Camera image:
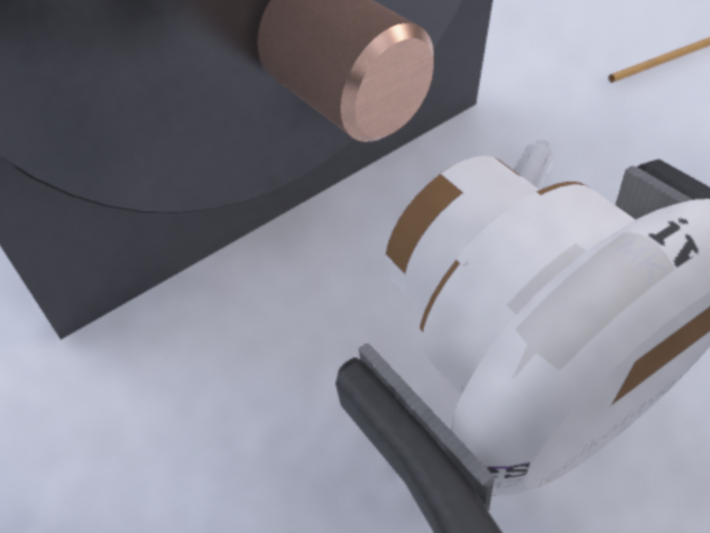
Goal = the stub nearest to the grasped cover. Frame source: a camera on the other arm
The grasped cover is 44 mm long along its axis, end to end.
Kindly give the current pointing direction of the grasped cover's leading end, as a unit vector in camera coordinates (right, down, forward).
[-0.55, -0.64, 0.54]

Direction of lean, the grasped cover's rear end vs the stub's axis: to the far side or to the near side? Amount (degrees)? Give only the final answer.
near side, 3°

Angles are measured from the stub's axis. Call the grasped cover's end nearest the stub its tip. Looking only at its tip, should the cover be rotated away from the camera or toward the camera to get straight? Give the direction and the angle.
Toward the camera, 3°

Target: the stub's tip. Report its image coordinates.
(395, 90)

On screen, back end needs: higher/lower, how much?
Higher, 3°

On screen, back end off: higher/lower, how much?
Lower, 3°

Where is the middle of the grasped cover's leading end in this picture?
(447, 224)

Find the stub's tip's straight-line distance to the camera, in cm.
13.8 cm

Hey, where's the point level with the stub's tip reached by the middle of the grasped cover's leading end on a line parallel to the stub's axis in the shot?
(354, 152)

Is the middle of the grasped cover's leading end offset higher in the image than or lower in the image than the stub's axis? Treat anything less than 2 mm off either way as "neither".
lower

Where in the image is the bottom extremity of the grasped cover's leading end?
(398, 283)

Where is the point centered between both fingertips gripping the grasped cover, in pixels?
(502, 270)

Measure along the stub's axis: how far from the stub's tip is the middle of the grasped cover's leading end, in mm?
27.3 mm

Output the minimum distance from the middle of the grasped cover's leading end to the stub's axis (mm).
14.9 mm

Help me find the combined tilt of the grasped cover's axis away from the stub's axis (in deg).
5°
